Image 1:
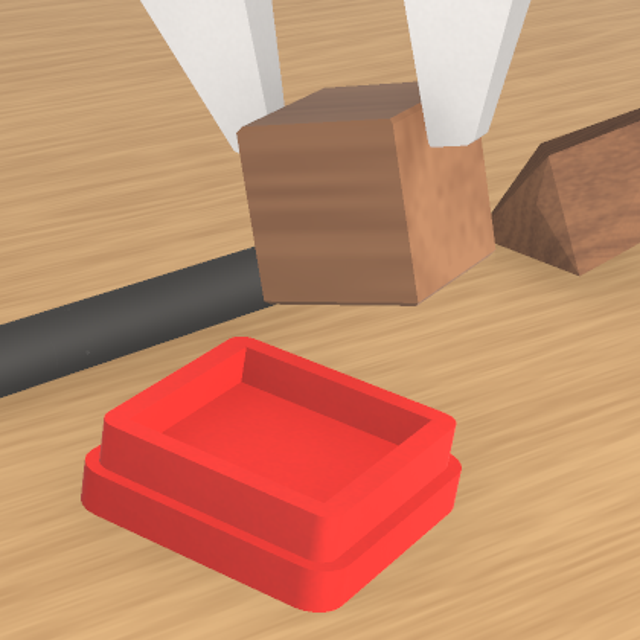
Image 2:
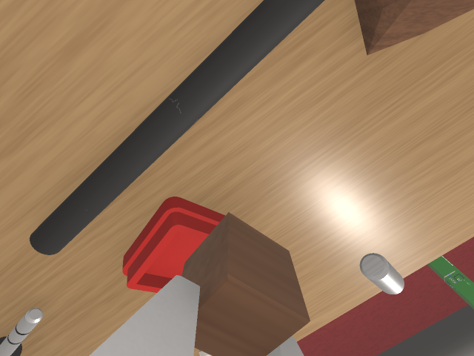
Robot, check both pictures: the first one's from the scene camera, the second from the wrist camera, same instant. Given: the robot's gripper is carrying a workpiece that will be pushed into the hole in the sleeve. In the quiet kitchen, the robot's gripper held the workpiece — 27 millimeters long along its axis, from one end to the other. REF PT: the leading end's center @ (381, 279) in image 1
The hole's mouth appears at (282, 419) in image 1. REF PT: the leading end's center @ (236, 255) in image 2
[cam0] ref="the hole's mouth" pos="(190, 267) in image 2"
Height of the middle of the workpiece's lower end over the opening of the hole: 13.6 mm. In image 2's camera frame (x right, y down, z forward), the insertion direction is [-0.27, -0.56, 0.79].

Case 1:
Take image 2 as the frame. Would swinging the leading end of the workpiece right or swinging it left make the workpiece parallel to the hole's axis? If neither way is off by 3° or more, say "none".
Left

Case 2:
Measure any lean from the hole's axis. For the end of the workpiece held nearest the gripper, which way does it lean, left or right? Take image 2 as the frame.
left

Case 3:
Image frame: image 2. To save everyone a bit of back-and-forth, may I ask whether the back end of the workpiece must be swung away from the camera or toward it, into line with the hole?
Away

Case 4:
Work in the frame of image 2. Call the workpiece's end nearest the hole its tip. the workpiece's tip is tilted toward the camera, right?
no

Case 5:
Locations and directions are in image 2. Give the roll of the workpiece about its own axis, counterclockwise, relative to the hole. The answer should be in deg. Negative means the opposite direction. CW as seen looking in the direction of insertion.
0.0

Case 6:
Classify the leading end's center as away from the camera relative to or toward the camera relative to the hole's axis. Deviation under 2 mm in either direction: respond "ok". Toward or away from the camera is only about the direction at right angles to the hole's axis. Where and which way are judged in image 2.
Toward

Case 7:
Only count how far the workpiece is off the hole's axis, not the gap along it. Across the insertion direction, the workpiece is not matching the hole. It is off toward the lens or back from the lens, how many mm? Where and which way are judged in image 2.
Toward the lens, 18 mm.
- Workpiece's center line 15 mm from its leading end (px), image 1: (366, 180)
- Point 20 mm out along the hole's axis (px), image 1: (303, 291)
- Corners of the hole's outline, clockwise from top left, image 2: (177, 231), (241, 251), (200, 295), (136, 284)
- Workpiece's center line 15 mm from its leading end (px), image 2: (237, 291)
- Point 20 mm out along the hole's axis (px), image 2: (198, 315)
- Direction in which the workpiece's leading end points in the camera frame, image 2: [0.00, -0.41, 0.91]
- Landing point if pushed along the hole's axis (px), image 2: (226, 226)
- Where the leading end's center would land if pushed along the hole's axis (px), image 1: (366, 361)

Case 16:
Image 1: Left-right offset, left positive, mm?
-10 mm

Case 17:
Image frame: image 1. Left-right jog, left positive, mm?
10 mm

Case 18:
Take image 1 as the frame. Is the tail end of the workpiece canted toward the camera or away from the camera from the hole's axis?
Away

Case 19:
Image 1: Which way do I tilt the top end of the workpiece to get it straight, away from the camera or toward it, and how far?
Toward the camera, 7.8 degrees
